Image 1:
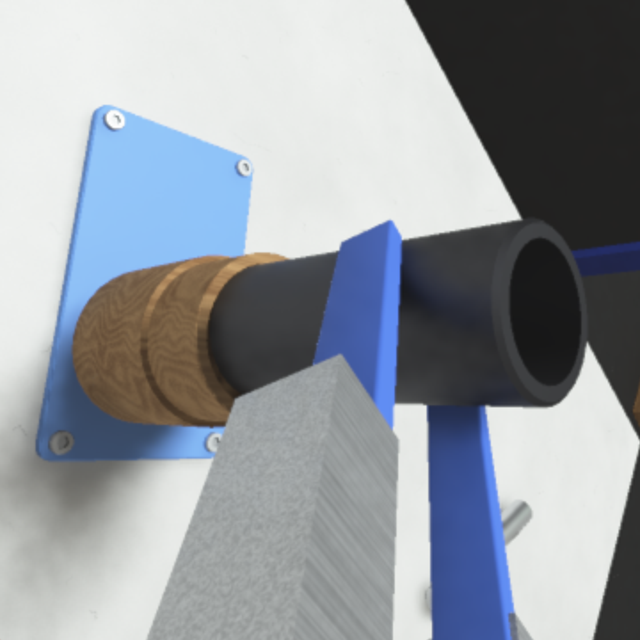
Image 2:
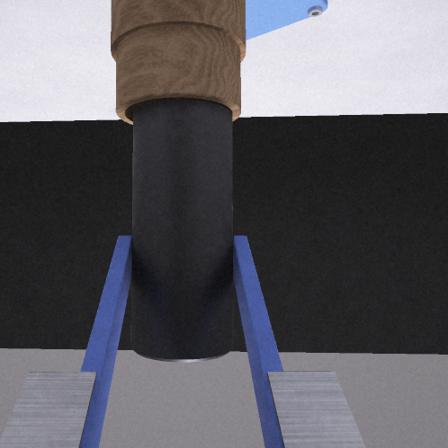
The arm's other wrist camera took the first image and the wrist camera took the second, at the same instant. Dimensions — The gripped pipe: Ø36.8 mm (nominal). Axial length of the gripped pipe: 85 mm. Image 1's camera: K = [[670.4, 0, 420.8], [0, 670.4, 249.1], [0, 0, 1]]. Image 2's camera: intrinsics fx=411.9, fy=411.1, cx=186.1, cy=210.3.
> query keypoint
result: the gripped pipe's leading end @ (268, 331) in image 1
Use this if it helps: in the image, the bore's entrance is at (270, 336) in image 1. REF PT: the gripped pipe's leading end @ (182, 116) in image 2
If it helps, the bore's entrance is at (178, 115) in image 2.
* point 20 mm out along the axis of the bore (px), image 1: (320, 332)
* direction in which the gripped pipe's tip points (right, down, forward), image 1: [-0.78, 0.12, 0.62]
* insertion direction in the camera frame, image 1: [-0.77, 0.13, 0.62]
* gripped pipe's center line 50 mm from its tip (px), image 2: (182, 250)
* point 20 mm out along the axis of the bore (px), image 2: (178, 168)
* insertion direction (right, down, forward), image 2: [0.00, -1.00, 0.06]
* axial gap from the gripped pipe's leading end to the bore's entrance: 0 mm
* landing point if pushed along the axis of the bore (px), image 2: (182, 115)
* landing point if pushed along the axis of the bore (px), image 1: (268, 331)
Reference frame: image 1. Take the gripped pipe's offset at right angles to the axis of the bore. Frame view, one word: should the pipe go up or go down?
down
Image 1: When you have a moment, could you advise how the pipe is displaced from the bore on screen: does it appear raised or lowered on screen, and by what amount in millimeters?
Raised, 1 mm
